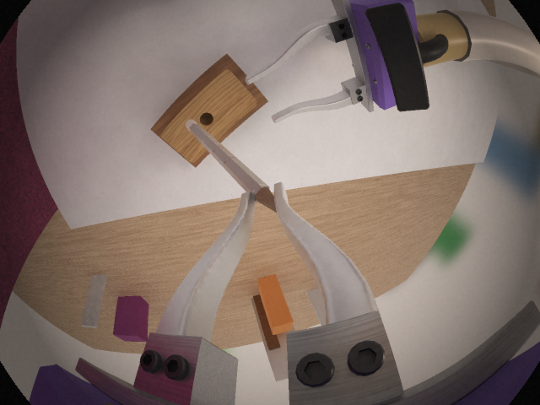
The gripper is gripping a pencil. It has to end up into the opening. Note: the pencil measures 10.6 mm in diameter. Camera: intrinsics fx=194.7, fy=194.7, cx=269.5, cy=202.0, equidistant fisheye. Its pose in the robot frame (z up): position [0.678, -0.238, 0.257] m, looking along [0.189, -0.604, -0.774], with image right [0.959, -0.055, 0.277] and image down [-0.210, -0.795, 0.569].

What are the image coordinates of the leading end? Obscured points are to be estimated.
(190, 124)
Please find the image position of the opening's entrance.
(206, 119)
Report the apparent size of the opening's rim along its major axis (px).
13
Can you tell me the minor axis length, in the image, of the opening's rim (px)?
13
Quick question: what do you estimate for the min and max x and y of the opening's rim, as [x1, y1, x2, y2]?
[199, 112, 213, 125]
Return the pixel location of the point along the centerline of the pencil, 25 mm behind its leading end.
(197, 131)
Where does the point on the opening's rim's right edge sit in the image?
(213, 118)
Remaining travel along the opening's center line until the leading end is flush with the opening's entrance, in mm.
Can't tell exactly when looking along the axis: roughly 7 to 30 mm. A side view would help.
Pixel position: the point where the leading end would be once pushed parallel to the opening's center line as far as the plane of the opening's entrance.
(191, 120)
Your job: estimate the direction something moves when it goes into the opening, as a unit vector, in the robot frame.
[0.00, 0.00, -1.00]
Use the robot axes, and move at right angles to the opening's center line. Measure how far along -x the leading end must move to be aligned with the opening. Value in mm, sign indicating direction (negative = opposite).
-16.1
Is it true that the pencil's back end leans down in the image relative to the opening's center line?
Yes
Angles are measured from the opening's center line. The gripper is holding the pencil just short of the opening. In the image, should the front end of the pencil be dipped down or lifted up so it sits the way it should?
down
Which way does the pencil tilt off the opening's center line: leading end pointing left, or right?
Left
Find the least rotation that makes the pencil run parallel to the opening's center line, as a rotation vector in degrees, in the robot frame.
[-9, -20, 0]
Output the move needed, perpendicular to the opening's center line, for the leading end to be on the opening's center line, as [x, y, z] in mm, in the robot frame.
[16.1, -1.9, 0.0]
